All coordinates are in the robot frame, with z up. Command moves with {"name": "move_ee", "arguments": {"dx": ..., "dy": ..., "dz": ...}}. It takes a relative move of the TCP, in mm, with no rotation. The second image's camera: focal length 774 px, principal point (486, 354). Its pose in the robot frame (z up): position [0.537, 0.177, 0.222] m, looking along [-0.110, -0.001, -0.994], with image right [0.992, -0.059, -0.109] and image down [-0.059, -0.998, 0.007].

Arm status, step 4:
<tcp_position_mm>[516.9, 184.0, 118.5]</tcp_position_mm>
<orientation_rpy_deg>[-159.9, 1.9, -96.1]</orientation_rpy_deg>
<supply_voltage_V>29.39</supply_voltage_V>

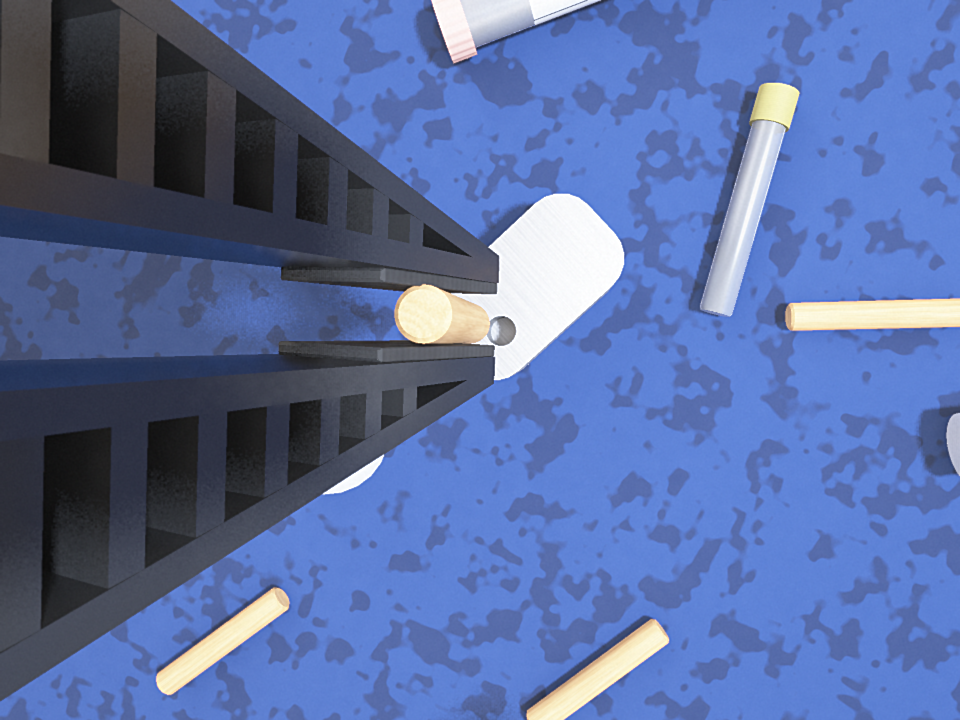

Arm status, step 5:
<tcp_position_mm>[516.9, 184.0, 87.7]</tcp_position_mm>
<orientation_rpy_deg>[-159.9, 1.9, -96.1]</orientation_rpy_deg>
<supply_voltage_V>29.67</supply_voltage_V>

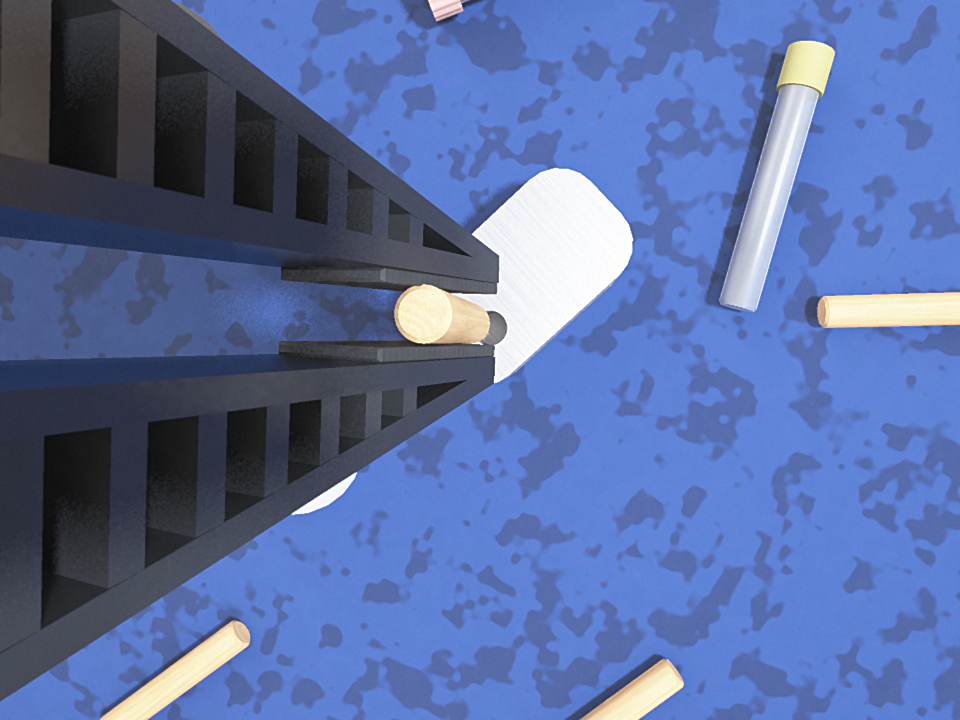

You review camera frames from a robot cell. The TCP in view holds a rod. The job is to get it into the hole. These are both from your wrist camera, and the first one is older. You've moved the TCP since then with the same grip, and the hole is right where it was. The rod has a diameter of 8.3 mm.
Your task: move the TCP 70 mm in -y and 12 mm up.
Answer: {"name": "move_ee", "arguments": {"dx": 0.0, "dy": -70.0, "dz": 12.0}}
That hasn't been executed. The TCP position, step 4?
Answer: [516.9, 184.0, 118.5]
